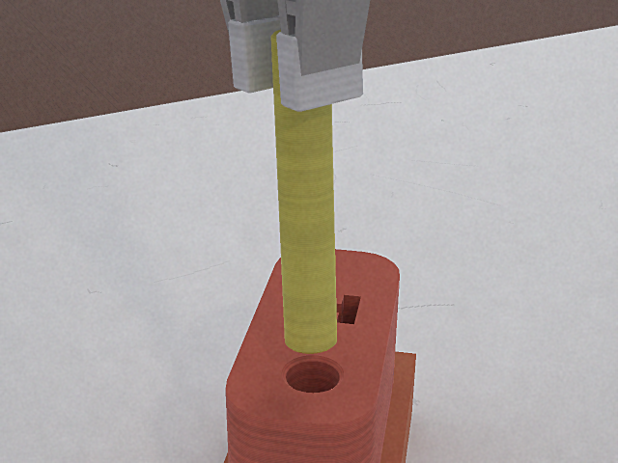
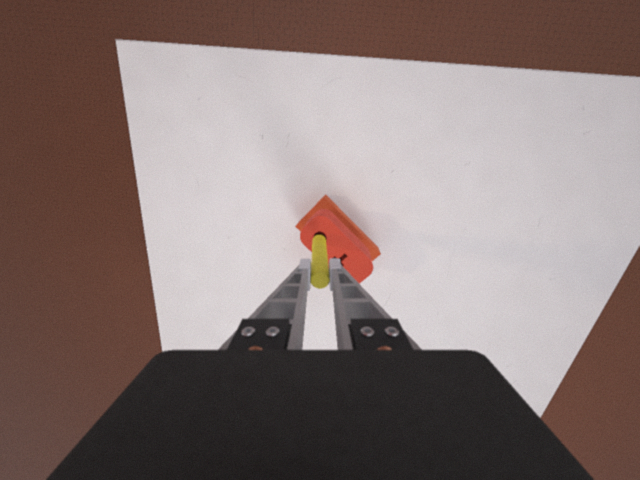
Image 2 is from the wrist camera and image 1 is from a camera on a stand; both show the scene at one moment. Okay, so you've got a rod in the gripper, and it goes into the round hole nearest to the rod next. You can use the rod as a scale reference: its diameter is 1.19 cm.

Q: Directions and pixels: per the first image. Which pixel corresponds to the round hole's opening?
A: (312, 373)
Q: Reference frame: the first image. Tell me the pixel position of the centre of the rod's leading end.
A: (311, 342)
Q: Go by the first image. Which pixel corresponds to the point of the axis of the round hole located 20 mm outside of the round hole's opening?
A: (313, 300)
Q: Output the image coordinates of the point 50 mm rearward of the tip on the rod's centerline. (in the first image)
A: (303, 129)
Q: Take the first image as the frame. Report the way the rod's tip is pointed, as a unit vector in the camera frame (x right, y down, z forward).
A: [0.03, 0.93, 0.37]
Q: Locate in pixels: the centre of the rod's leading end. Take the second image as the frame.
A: (319, 240)
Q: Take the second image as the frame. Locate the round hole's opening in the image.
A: (319, 238)
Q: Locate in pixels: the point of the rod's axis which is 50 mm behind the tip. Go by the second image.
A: (319, 266)
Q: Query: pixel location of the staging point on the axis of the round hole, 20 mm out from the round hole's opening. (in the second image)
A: (317, 245)
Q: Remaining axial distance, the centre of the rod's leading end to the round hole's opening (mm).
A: 8 mm
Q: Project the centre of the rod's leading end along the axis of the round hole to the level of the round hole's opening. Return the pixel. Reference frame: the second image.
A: (320, 238)
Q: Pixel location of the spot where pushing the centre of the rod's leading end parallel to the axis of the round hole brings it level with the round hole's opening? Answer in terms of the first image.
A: (310, 372)
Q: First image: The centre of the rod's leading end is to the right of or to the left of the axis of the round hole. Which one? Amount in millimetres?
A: 0 mm
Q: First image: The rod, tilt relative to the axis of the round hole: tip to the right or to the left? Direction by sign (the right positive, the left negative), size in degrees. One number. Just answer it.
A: 2
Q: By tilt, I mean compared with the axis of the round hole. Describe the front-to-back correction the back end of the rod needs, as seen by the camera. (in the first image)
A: Leaning toward the camera
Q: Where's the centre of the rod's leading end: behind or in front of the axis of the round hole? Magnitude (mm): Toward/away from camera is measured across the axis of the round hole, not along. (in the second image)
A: 0 mm
